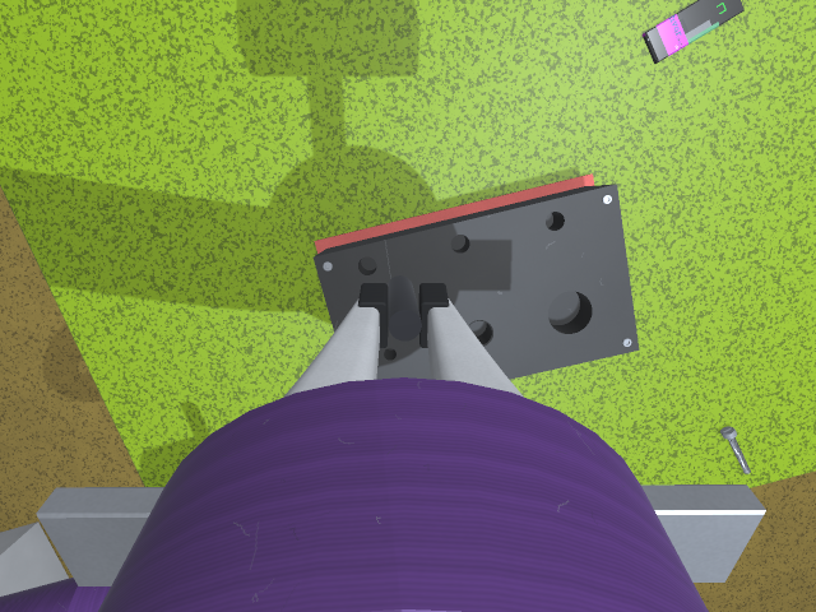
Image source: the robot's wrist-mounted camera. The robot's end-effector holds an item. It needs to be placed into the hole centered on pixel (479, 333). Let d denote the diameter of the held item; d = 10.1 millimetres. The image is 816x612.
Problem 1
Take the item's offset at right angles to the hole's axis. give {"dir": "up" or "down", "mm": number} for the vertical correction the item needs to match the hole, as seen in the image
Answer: {"dir": "down", "mm": 28}

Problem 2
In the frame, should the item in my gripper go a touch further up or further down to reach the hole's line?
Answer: down

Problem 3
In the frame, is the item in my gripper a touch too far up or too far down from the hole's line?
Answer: up

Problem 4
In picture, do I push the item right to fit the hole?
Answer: Yes

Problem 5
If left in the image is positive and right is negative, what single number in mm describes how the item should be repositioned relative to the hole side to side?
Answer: -37 mm

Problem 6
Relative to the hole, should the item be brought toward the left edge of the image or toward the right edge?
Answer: It should be brought toward the right edge.

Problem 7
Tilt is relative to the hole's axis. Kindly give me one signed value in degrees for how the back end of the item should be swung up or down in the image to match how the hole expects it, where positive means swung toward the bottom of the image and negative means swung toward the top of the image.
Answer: -5°

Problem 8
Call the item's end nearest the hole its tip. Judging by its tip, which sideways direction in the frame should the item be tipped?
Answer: Right
